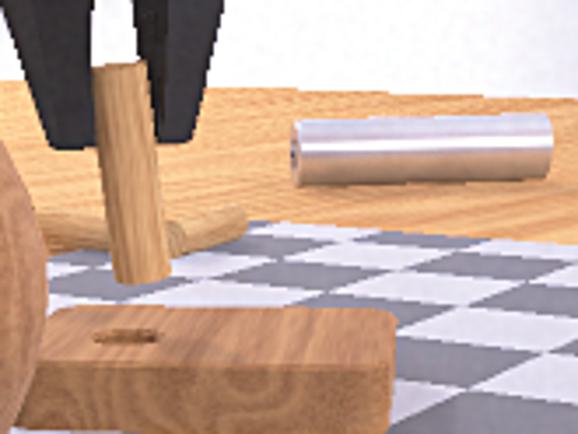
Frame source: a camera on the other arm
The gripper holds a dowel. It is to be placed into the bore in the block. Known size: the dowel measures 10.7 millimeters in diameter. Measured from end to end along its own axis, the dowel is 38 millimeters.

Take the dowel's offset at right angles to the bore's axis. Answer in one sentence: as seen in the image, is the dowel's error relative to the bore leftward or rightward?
Its error is rightward.
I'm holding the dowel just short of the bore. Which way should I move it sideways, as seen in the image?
Left.
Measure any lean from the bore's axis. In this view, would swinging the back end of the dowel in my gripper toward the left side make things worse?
Yes
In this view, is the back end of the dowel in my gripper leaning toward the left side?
Yes
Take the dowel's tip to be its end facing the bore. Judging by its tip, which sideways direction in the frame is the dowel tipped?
Right
